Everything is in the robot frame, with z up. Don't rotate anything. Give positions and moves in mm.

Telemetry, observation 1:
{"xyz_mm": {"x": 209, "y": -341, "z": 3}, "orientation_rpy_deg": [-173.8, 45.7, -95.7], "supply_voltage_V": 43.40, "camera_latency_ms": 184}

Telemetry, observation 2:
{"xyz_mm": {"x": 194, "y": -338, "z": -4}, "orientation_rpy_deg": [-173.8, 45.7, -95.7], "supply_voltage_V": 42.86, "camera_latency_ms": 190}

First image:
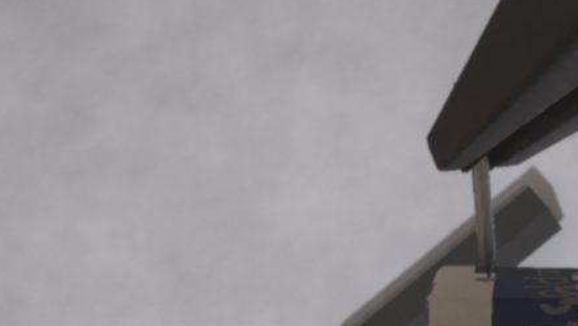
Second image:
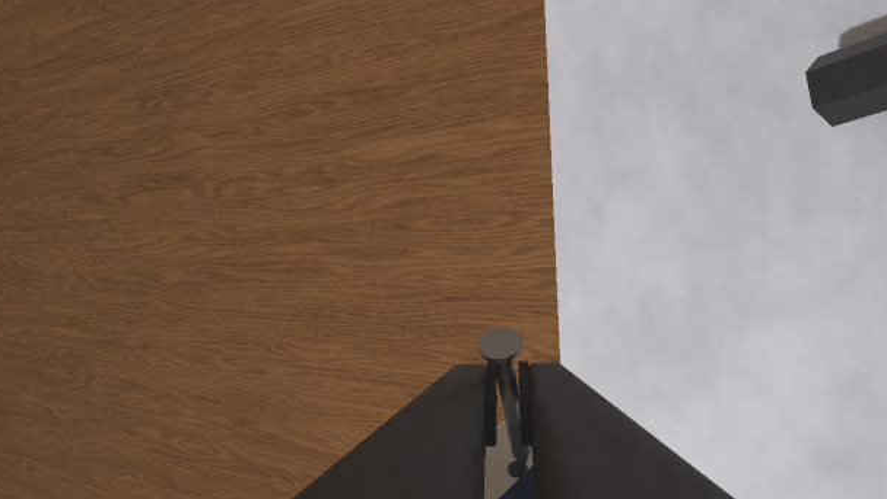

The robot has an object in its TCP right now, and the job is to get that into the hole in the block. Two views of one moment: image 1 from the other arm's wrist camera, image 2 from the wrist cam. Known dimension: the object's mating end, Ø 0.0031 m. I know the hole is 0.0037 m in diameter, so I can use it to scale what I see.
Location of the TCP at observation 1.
{"x": 209, "y": -341, "z": 3}
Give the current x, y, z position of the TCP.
{"x": 194, "y": -338, "z": -4}
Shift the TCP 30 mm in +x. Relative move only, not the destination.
{"x": 30, "y": 0, "z": 0}
